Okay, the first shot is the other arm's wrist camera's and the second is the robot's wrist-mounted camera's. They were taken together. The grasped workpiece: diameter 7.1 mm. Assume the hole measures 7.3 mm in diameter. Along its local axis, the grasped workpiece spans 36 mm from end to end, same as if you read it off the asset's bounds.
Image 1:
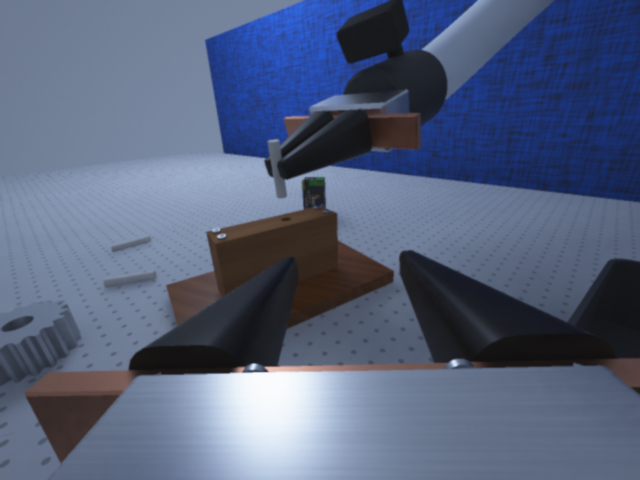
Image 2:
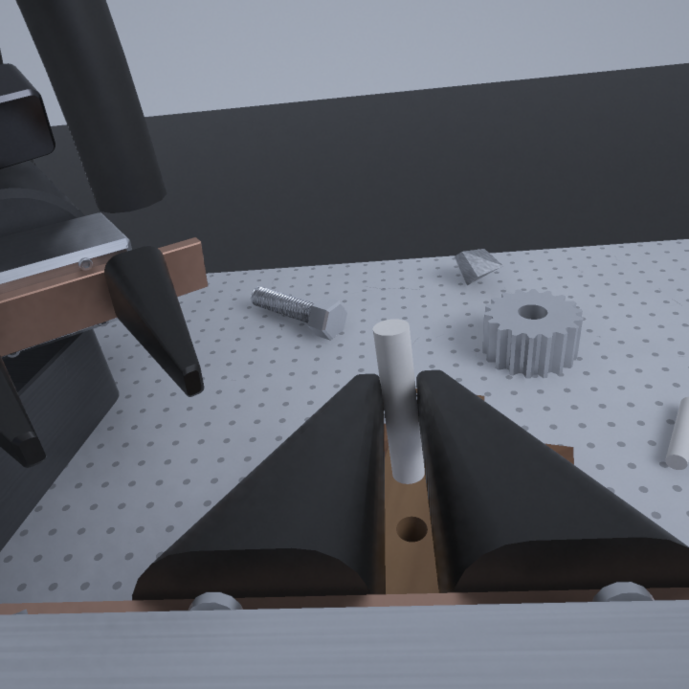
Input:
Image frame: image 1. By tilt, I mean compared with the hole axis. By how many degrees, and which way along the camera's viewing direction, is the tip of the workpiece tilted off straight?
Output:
6.2° away from the camera
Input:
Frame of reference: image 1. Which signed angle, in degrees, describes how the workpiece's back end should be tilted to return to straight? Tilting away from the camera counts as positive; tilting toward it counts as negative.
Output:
+6.2°
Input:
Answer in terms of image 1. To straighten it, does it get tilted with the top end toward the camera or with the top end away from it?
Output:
Top away
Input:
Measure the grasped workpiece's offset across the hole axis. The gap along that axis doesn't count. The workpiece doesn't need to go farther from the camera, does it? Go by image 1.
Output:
Yes, it does.
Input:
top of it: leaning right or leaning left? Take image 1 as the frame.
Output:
left
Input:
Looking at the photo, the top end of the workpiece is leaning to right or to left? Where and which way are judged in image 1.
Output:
left
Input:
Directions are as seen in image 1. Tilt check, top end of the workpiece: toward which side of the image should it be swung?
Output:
Right
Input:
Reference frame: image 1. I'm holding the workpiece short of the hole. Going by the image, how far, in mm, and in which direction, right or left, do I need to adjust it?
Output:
1.4 mm, right
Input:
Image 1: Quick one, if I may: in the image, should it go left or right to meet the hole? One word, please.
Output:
right
